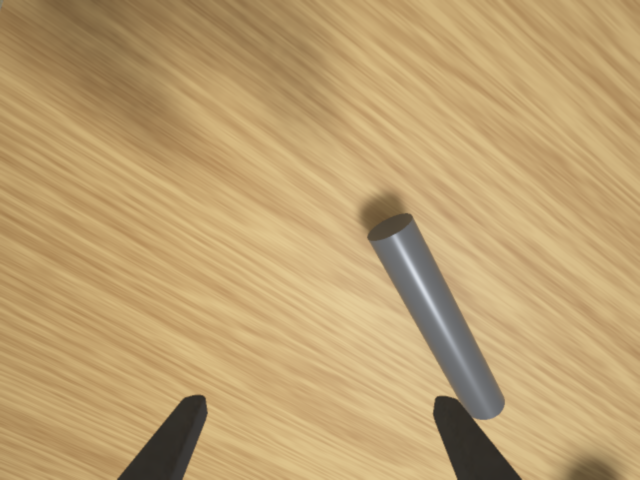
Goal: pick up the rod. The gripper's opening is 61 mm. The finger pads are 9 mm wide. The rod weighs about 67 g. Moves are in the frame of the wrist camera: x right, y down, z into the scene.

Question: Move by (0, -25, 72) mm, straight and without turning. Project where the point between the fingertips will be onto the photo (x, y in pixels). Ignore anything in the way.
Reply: (320, 280)

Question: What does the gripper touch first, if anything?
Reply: Nothing
